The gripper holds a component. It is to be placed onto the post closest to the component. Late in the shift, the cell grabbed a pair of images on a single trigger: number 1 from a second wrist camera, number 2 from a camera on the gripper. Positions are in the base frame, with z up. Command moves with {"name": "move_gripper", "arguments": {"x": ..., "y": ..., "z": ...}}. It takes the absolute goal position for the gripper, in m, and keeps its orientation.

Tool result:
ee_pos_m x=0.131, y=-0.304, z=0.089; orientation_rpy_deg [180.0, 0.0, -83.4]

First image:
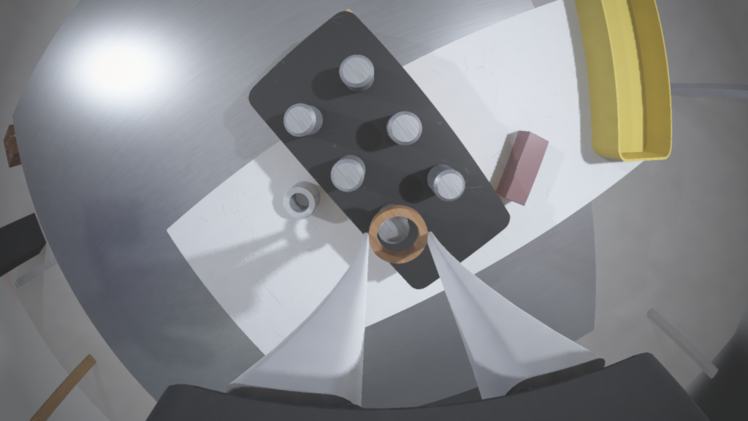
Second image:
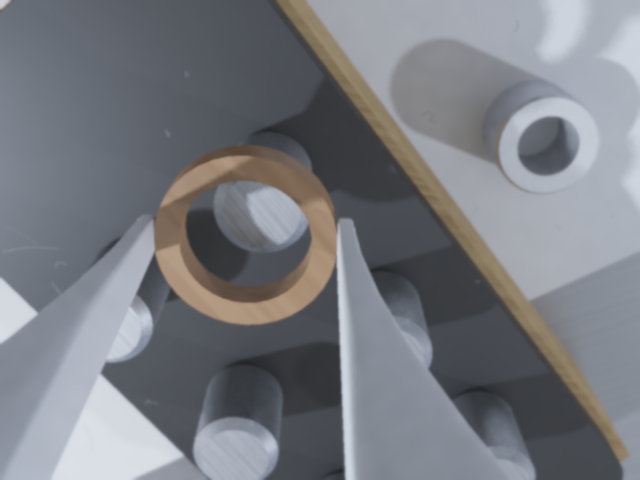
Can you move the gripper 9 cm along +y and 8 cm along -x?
{"name": "move_gripper", "arguments": {"x": 0.051, "y": -0.214, "z": 0.089}}
